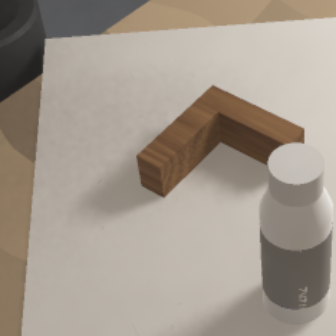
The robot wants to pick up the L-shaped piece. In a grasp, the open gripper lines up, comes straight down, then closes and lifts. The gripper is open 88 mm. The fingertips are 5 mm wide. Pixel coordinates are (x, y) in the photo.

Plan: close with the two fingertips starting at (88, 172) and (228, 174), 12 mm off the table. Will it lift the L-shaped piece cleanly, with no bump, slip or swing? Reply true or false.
true
